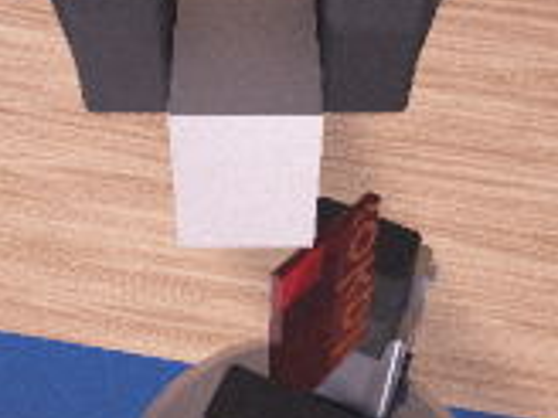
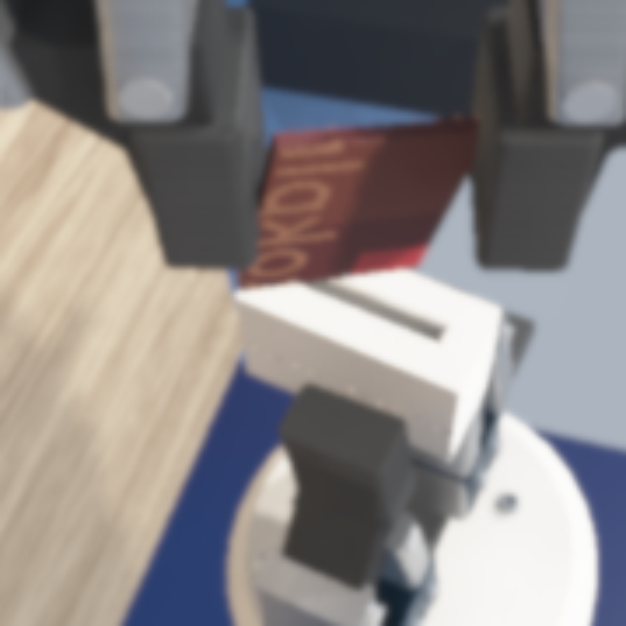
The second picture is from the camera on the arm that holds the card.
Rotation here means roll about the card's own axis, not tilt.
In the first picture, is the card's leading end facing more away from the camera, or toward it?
toward

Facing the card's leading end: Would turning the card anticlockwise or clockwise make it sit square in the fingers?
anticlockwise
